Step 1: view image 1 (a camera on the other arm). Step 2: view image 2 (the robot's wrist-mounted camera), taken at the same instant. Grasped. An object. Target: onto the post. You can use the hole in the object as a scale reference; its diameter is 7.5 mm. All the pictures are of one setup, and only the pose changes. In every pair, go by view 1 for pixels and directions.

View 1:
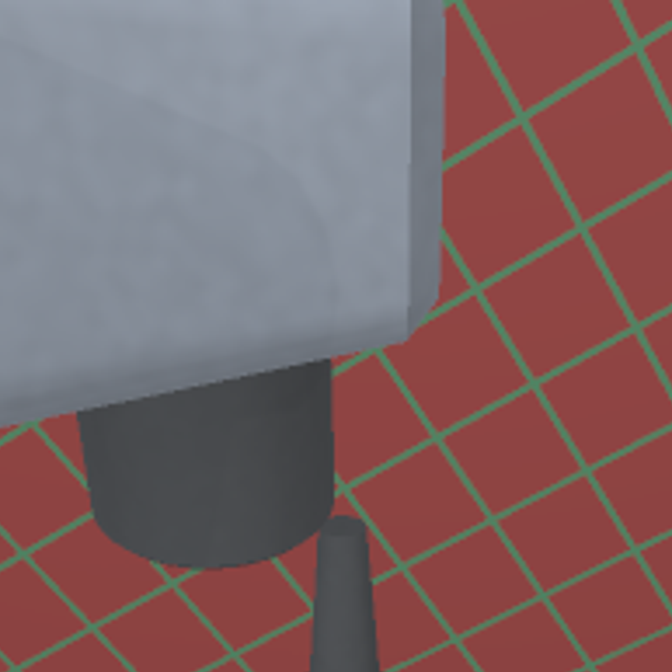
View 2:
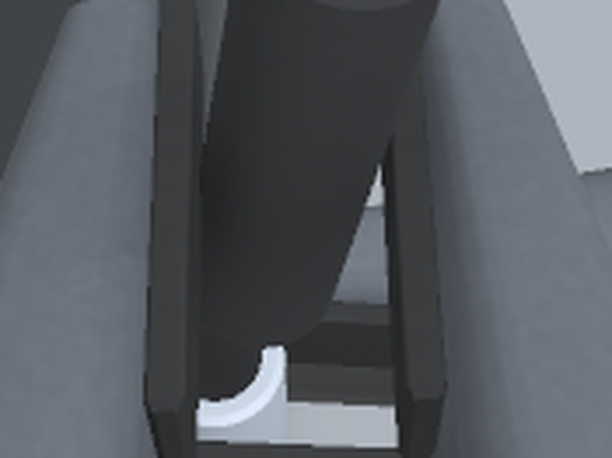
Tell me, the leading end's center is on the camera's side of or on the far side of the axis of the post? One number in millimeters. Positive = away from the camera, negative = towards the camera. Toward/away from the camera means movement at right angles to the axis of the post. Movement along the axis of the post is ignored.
-4
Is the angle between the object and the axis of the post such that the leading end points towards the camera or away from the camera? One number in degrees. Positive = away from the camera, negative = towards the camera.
+8
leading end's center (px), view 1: [214, 503]
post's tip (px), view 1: [342, 526]
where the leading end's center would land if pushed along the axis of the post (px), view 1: [219, 568]

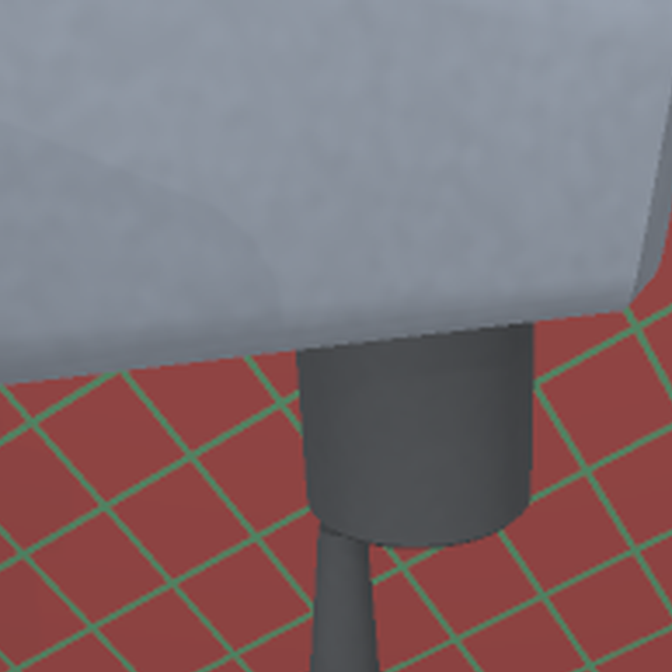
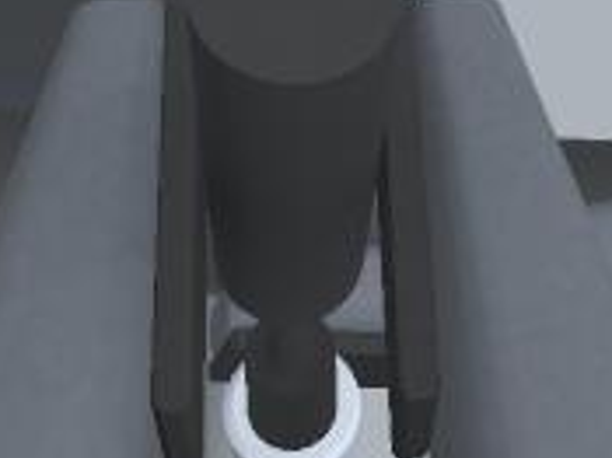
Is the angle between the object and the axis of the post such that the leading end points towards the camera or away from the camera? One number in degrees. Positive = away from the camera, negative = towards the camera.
+1
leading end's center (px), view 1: [419, 499]
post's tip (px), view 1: [342, 526]
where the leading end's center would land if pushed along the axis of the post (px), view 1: [418, 527]

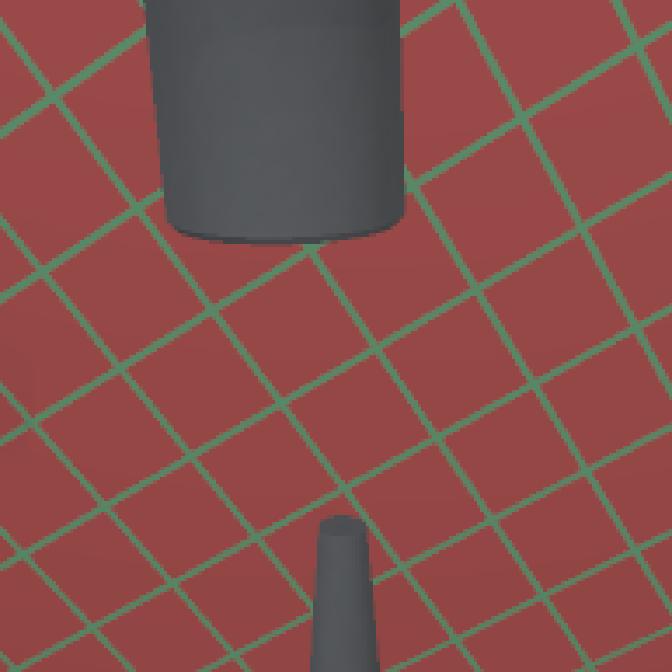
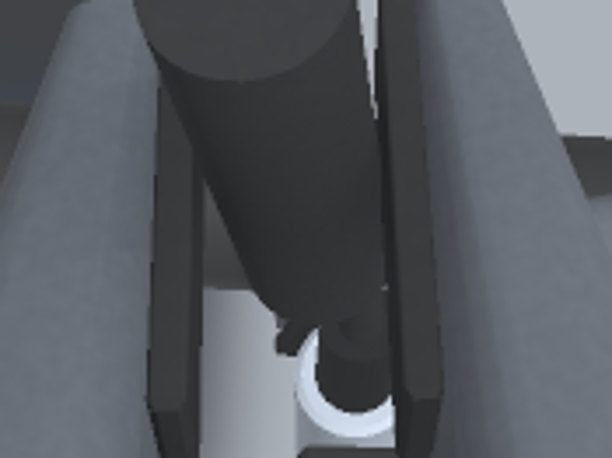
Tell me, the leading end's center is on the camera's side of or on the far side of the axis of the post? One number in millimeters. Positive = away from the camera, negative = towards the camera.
+3
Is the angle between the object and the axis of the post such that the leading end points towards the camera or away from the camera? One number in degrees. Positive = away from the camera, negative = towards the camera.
-5
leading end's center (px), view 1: [286, 222]
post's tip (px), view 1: [342, 526]
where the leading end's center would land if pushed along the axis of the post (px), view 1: [296, 493]

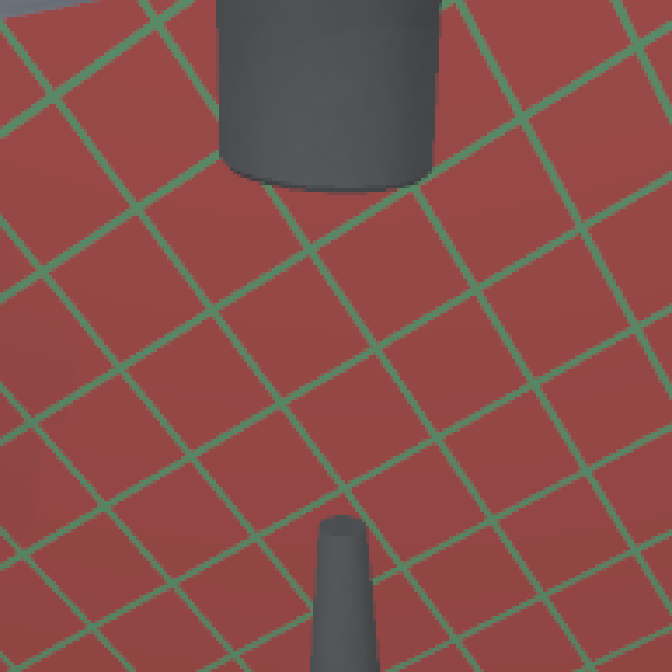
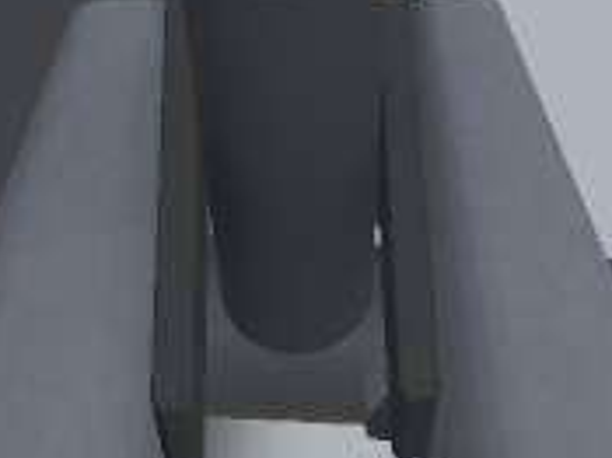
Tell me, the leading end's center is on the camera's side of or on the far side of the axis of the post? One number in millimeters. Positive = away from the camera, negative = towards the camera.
+13
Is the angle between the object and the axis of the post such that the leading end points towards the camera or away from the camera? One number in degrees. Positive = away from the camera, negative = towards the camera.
-1
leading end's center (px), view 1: [327, 167]
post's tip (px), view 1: [342, 526]
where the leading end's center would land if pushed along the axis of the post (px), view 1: [331, 413]

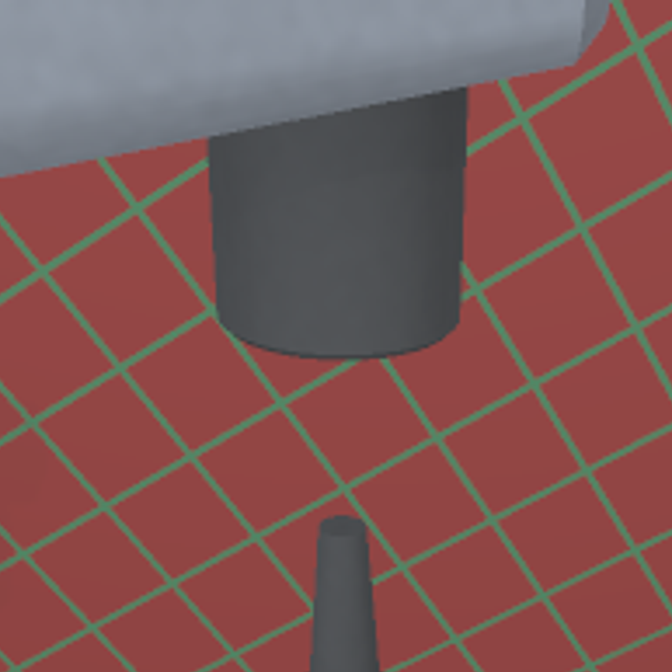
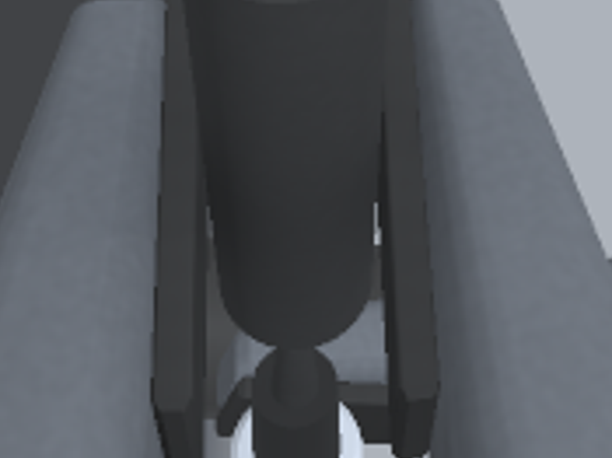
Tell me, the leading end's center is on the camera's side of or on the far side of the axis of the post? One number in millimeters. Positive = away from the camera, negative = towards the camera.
0
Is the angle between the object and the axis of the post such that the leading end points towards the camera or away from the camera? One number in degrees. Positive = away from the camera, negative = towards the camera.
0
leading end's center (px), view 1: [339, 320]
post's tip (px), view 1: [342, 526]
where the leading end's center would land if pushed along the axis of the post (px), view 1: [342, 528]
